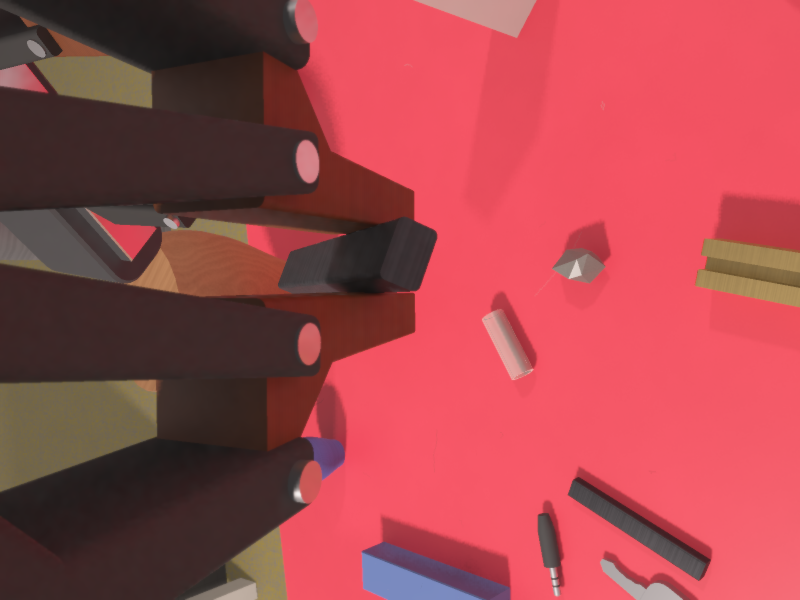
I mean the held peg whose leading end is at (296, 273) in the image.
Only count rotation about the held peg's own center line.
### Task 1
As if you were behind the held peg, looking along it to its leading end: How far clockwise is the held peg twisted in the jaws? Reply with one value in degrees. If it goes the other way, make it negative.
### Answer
22
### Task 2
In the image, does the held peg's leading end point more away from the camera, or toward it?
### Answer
Away
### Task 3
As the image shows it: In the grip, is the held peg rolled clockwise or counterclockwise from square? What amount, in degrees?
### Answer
Clockwise, 22°
